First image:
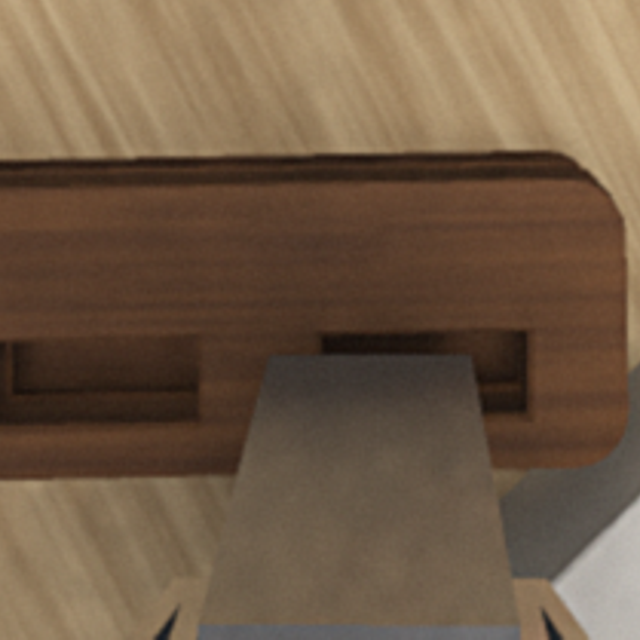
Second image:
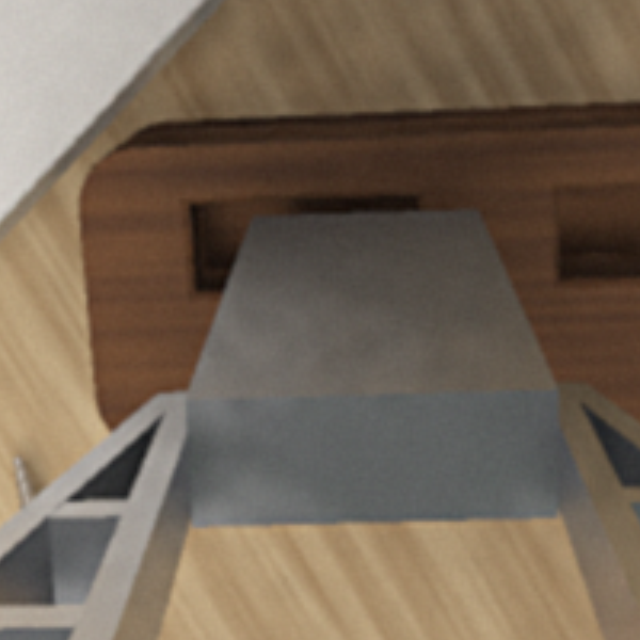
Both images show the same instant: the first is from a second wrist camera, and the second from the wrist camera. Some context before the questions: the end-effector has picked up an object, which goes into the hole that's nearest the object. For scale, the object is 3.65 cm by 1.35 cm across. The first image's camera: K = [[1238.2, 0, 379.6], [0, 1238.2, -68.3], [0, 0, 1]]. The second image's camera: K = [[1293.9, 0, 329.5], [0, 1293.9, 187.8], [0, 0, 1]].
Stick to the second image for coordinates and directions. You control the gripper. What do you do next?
Shift the object 10 mm to the left. Then slide it straight in.
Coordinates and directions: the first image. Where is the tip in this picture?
(370, 392)
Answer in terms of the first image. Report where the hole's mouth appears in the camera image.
(425, 376)
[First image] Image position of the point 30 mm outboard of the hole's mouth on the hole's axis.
(436, 444)
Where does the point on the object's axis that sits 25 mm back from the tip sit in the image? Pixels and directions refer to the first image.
(367, 453)
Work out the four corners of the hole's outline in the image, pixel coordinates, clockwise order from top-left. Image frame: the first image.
(321, 336), (528, 332), (529, 416), (322, 421)
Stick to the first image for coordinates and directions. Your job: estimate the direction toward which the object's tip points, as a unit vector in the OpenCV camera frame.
[0.01, -0.02, 1.00]
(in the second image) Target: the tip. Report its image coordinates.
(366, 253)
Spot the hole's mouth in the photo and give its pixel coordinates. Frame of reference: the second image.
(305, 246)
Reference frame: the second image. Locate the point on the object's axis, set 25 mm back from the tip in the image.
(367, 295)
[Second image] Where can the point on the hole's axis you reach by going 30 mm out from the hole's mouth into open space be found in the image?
(291, 296)
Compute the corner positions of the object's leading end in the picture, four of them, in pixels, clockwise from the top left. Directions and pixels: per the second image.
(252, 216), (478, 209), (479, 290), (256, 296)
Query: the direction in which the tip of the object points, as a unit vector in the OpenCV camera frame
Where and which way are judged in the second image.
[0.02, -0.19, 0.98]
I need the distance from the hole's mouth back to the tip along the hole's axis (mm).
7
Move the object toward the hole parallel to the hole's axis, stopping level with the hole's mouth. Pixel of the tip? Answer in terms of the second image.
(367, 243)
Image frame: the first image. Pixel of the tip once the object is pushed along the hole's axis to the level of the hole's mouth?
(369, 378)
